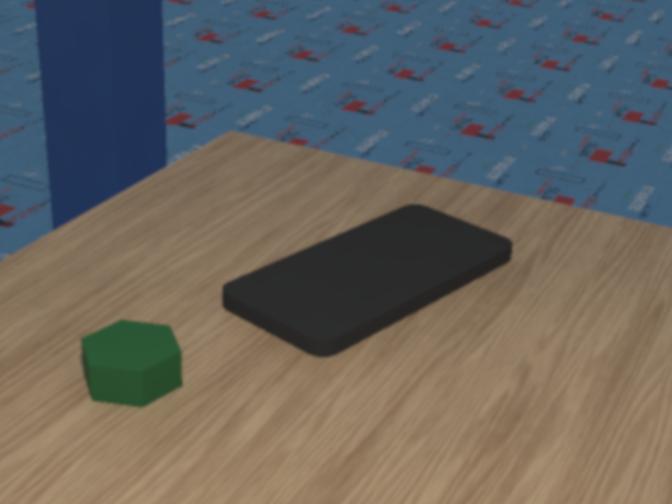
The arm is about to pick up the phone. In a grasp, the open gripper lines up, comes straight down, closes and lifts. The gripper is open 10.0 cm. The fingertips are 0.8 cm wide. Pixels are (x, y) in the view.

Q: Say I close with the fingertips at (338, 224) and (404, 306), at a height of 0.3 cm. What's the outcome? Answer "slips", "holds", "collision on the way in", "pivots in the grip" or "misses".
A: collision on the way in
